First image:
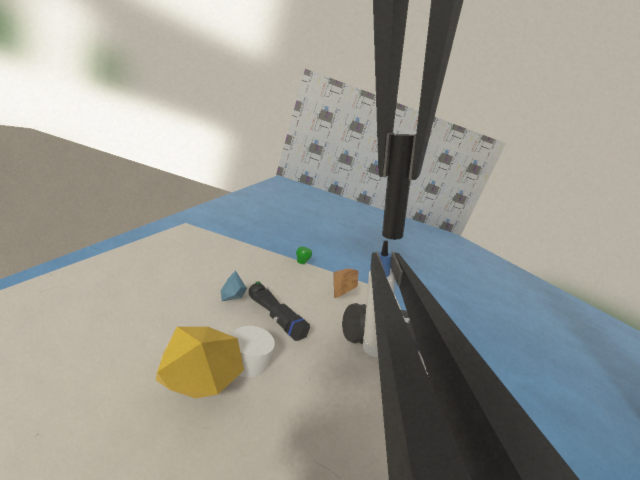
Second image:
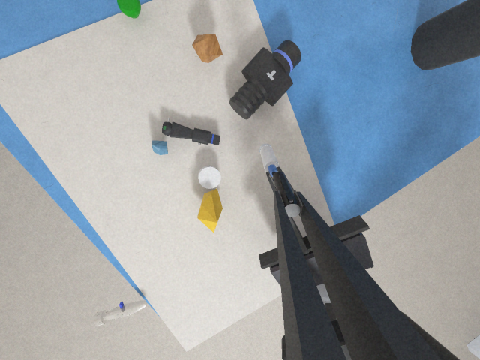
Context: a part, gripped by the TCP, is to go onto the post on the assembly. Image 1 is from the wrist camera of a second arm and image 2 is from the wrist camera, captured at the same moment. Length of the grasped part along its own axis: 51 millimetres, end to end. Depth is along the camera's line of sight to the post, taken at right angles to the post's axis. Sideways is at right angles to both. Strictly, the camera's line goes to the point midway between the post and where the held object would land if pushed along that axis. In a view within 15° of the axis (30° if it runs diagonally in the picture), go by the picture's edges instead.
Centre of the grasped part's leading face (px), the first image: [392, 235]
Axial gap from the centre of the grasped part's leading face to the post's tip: 3.0 mm
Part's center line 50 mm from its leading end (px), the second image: [291, 210]
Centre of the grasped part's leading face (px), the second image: [279, 176]
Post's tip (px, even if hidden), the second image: [275, 177]
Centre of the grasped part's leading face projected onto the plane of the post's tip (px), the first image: [391, 240]
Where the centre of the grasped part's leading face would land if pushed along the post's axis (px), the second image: [278, 175]
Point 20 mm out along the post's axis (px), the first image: [389, 205]
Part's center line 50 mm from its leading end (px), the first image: [403, 137]
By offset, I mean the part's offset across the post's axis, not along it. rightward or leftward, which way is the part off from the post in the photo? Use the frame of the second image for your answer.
rightward
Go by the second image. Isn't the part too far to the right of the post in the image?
Yes
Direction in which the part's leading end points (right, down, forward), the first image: [0.01, 0.91, 0.41]
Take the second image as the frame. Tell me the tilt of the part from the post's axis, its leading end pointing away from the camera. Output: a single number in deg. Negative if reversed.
0
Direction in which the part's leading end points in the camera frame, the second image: [0.00, -0.46, 0.89]
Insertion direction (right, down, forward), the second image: [0.00, -0.46, 0.89]
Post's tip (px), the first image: [385, 241]
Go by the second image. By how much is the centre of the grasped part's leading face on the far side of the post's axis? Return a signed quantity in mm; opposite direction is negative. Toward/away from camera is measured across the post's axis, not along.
-0.9
